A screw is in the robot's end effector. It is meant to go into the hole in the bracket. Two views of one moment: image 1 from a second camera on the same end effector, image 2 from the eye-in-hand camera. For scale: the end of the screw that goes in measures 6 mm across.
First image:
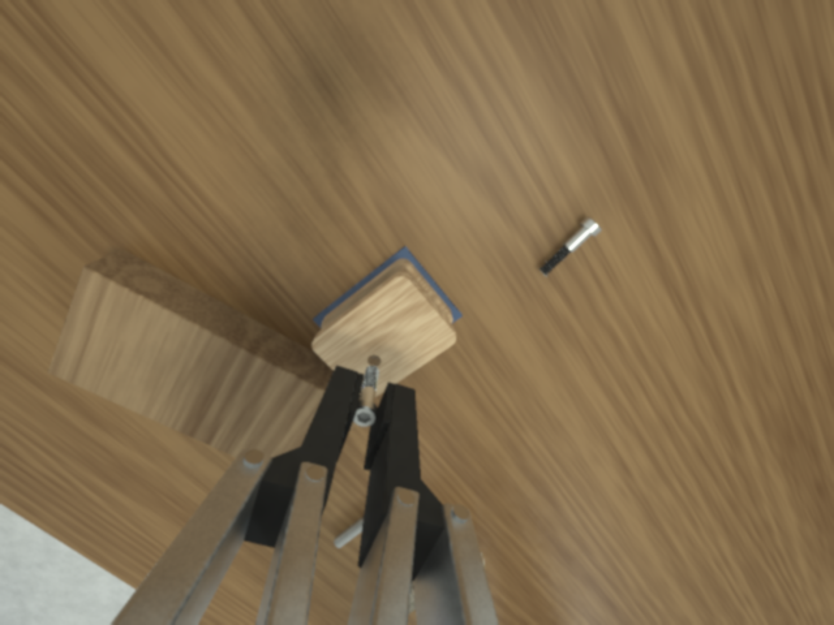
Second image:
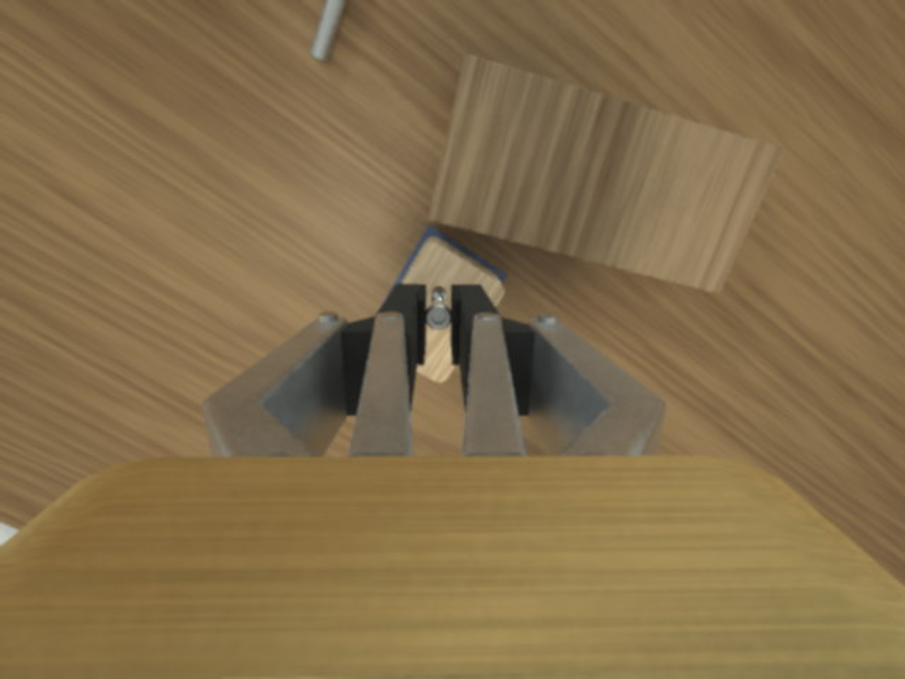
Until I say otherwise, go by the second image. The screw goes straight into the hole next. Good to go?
Yes. It's lined up and straight, so push it straight in.
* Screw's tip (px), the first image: [372, 370]
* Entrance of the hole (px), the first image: [374, 361]
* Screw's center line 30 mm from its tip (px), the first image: [364, 415]
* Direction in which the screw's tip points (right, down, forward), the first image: [0.00, -0.41, 0.91]
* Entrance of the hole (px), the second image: [438, 292]
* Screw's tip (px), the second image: [438, 297]
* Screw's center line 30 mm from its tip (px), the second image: [438, 317]
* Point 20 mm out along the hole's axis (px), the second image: [438, 304]
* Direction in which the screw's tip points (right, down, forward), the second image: [-0.03, -0.33, 0.95]
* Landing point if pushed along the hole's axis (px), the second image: [438, 292]
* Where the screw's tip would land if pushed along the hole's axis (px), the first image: [374, 361]
